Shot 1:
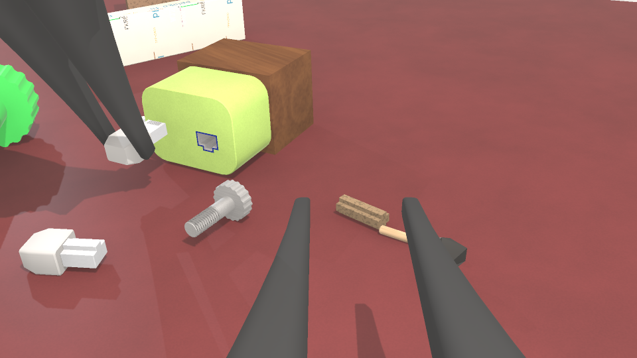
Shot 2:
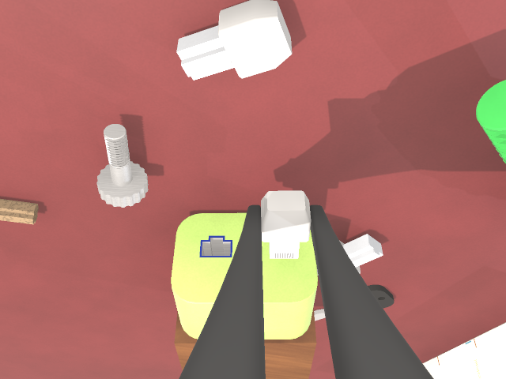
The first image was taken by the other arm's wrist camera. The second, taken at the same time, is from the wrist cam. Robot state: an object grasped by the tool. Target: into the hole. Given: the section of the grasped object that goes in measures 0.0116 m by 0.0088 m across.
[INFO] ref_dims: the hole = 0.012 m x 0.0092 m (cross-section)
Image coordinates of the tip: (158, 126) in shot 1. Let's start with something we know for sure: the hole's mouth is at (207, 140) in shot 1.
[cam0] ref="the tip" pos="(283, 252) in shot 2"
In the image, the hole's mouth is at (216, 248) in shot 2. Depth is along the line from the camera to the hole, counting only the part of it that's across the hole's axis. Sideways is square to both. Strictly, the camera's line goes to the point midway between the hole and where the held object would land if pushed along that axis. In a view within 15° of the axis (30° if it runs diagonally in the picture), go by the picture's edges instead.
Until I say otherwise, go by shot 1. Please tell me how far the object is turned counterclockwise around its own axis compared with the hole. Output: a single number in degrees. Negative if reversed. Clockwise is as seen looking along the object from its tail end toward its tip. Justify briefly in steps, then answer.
Across its tip, its midline runs from (156, 119) to (159, 133)
Matched to the hole, that would run from (156, 119) to (159, 133)
So it's rolled about 0°
Answer: 0
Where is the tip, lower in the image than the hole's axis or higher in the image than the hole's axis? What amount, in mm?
Higher, 19.8 mm
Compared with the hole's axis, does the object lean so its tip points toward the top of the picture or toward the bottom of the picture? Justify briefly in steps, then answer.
Tip at (158, 126)
30 mm back along its center line: (119, 152)
If it were straight, that would be at (118, 149)
The difference has a component of 2.6 px toward the bottom of the picture
At about 2.04 px/mm, that's 2.6 / 2.04 = 1.3 mm
Its tail end leans asin(1.3 / 30) = 2° that way, so its tip points toward the top of the picture
Answer: Up
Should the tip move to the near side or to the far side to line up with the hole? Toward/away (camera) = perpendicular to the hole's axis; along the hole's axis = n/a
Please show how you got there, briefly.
Shot 1: tip at (158, 126), hole at (207, 140)
Shot 2: tip at (283, 252), hole at (216, 248)
Let g be the gap along the axis, d the offset away from shot 1's camera, and s the offset downward in shot 1
s ≈ -19.8 mm
In shot 1 it looks 17.1 mm out along the axis: 0.72 g + 0.69 d + 0.03 s = 17.1
In shot 2 it looks 27.2 mm across the axis (right is positive): 0.89 d - 0.45 s = 27.2
Solving: g = 4.9 mm, d = 20.6 mm
Answer: Near side
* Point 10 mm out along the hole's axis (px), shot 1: (195, 148)
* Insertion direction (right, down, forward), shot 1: [0.46, -0.45, 0.76]
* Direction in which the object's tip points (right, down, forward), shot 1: [0.45, -0.49, 0.74]
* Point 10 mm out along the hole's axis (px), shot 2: (214, 235)
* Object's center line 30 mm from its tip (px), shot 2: (285, 205)
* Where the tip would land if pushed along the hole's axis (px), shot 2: (283, 258)
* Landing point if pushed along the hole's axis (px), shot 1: (164, 123)
